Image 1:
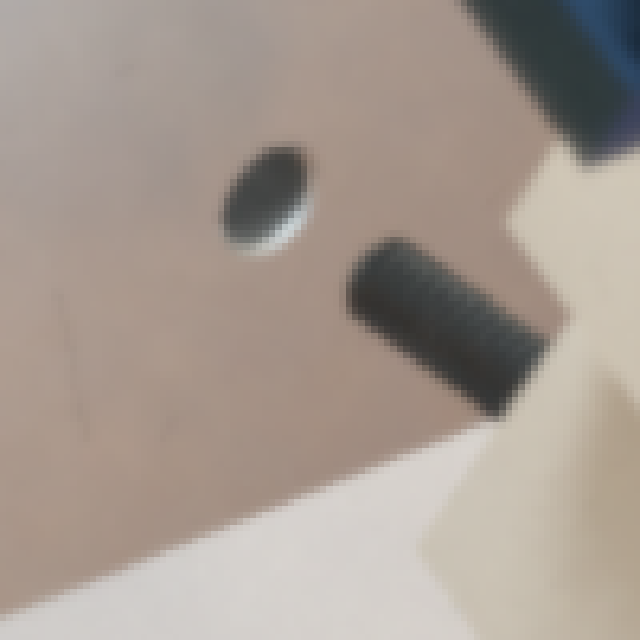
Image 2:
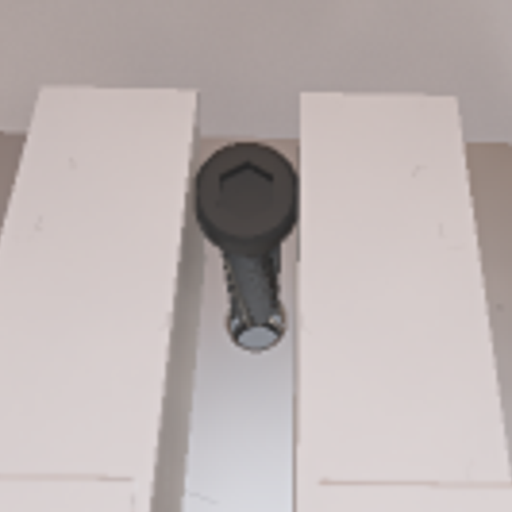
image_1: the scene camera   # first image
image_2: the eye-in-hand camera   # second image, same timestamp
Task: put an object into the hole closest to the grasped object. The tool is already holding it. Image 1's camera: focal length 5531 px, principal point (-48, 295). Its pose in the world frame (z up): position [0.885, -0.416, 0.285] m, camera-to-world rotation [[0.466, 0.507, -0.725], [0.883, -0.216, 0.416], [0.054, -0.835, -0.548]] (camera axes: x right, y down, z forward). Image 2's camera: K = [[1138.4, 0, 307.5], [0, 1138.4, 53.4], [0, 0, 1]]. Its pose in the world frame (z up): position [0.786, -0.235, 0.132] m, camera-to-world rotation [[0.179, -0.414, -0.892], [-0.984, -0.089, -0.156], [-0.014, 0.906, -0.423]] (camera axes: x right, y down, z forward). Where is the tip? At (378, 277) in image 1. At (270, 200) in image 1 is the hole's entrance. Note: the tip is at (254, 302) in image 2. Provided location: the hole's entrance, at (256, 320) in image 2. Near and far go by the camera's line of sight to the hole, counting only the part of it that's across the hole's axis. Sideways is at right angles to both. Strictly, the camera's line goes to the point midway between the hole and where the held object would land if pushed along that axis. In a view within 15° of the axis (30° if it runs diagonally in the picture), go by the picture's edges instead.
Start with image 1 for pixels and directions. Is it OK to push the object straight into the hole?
Yes. It's lined up and straight, so slide it straight in.
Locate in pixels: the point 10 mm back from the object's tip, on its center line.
(486, 354)
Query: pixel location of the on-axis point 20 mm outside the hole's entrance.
(481, 352)
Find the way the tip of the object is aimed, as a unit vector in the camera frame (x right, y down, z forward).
[-0.60, -0.47, 0.65]
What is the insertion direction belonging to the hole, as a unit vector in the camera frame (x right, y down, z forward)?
[-0.60, -0.47, 0.65]
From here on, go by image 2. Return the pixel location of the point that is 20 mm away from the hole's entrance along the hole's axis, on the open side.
(253, 282)
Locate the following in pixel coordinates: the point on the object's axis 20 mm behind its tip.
(251, 258)
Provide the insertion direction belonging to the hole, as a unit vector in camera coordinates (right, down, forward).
[-0.03, 0.42, 0.91]
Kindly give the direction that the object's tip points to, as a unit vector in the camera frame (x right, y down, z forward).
[-0.03, 0.42, 0.91]
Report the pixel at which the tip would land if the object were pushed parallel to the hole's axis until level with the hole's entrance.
(256, 320)
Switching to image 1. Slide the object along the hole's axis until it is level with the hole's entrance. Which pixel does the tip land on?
(270, 199)
